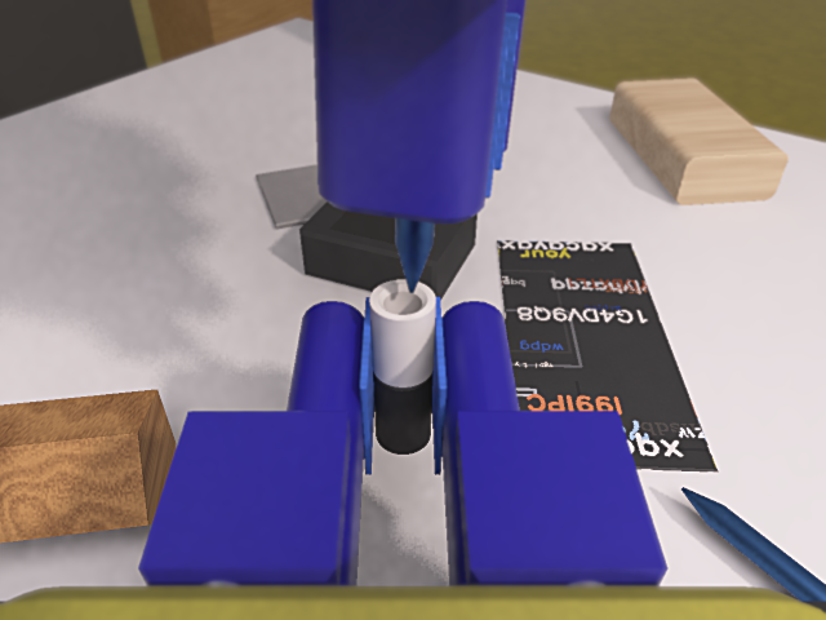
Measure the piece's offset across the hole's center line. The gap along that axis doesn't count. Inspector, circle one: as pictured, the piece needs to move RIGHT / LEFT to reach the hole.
Left
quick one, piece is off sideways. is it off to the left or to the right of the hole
to the right
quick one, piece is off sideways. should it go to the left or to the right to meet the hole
to the left
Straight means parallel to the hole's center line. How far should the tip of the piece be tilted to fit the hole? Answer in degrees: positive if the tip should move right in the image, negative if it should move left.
+2°
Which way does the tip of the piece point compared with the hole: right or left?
Left
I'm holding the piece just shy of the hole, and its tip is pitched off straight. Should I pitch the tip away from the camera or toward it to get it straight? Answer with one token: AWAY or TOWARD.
AWAY
